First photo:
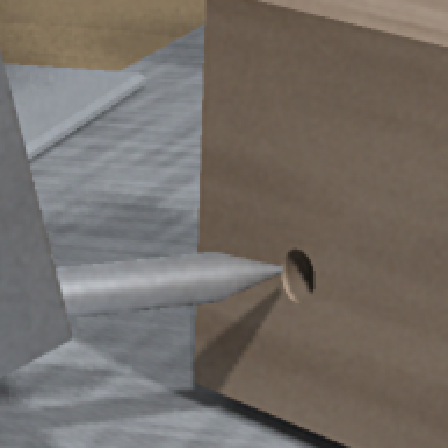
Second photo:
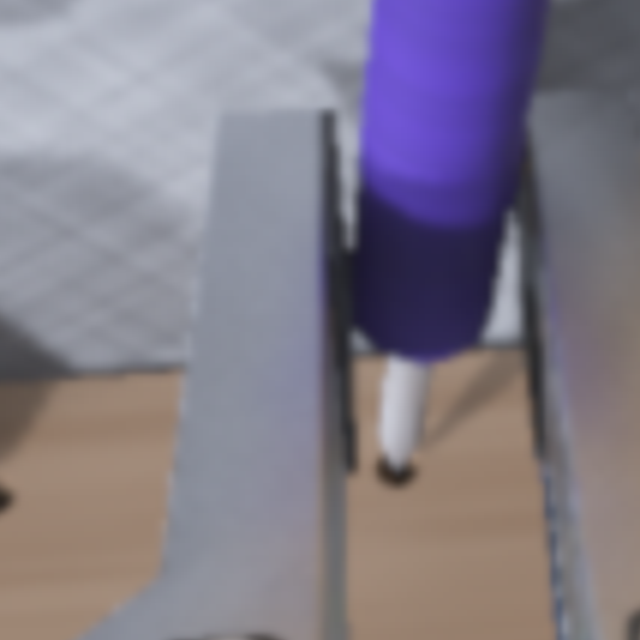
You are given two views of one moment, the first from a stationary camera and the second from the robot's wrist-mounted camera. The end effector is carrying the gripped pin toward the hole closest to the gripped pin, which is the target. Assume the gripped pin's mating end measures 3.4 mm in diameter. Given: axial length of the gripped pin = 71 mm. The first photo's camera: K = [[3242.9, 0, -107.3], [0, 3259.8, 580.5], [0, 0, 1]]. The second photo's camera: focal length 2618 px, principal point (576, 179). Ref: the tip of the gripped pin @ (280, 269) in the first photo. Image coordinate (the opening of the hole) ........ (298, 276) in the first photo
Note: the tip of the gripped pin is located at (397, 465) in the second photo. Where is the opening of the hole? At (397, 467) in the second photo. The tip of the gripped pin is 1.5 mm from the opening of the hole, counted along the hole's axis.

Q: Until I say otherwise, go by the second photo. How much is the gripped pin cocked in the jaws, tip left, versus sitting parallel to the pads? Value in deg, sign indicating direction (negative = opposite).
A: +6

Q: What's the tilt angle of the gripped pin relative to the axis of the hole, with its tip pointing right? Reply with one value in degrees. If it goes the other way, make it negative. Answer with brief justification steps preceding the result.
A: Tip at (397, 465)
50 mm back along its center line: (448, 92)
If it were straight, that would be at (362, 89)
The difference has a component of 85.6 px right
At about 15.44 px/mm, that's 85.6 / 15.44 = 5.5 mm
Its rear end leans asin(5.5 / 50) = 6° that way, so its tip points left
=> -6

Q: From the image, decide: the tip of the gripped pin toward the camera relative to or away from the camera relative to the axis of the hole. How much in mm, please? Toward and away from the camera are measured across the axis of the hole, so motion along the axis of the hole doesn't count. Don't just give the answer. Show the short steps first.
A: The second photo: tip at (397, 465), hole at (397, 467)
The first photo: tip at (280, 269), hole at (298, 276)
Let g be the gap along the axis, d the offset away from the second photo's camera, and s the offset to the right in the second photo
s ≈ 0.0 mm
In the second photo it looks 0.2 mm out along the axis: 0.48 g + 0.88 d = 0.2
In the first photo it looks 1.1 mm out along the axis: 0.8 g + 0.16 d + 0.57 s = 1.1
Solving: g = 1.5 mm, d = -0.6 mm
=> 0.6 mm toward

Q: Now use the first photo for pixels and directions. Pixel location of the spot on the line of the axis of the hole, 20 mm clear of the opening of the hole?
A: (50, 315)

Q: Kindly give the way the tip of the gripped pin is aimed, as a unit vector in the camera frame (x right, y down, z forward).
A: [0.91, -0.13, 0.39]

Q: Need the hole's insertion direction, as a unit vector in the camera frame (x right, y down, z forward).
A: [0.86, -0.17, 0.48]

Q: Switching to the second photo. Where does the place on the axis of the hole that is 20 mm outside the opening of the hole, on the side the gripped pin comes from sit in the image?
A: (385, 337)

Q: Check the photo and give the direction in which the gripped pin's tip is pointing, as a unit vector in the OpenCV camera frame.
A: [-0.12, 0.57, 0.81]

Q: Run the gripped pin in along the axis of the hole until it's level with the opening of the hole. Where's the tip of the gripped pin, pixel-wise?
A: (398, 474)

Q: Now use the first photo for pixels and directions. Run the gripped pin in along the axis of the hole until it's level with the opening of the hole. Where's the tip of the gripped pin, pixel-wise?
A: (298, 267)
